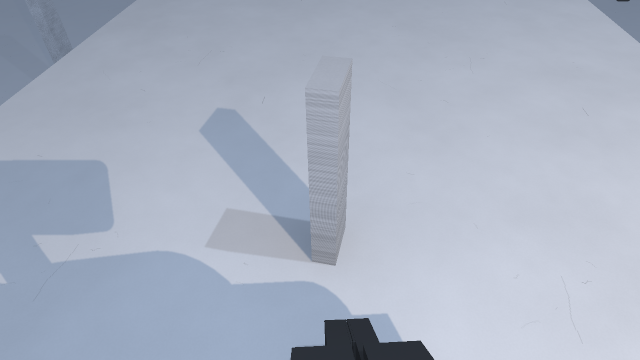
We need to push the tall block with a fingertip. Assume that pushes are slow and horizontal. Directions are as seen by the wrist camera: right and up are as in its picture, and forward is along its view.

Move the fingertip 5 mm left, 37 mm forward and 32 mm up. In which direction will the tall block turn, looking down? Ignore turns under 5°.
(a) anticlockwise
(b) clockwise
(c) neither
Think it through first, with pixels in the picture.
The push goes from (346, 331) to (332, 235).
In the picture, it goes mostly up.
The center of mass is at (329, 172). Projected to the push's height, it's at (329, 219).
The push's line passes through the center of mass.
Pushing up, through the center of mass, slides it with almost no turn.
Answer: c
